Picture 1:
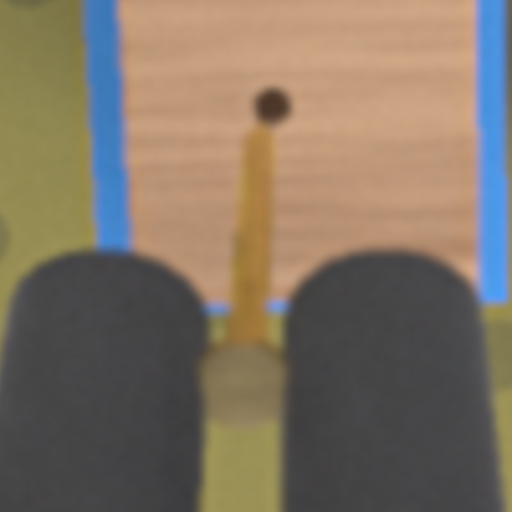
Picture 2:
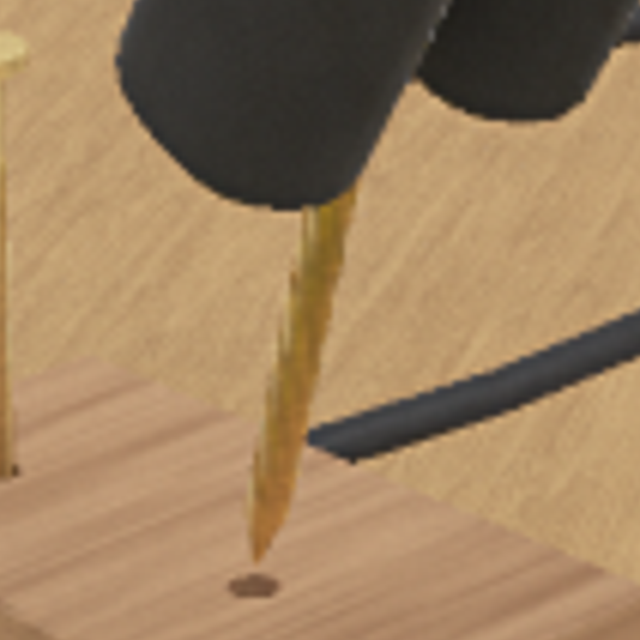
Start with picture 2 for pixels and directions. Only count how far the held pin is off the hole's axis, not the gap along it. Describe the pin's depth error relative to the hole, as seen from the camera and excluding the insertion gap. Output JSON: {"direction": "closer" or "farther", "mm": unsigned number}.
{"direction": "closer", "mm": 1.5}
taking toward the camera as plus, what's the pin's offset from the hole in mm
+1.5 mm
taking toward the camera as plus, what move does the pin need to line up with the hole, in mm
-1.5 mm
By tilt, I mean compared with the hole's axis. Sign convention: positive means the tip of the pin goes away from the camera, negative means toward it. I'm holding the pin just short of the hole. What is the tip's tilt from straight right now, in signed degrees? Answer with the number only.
13
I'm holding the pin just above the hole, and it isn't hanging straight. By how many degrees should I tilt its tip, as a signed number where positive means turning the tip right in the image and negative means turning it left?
10°
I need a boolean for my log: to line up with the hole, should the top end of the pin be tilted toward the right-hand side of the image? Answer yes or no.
no
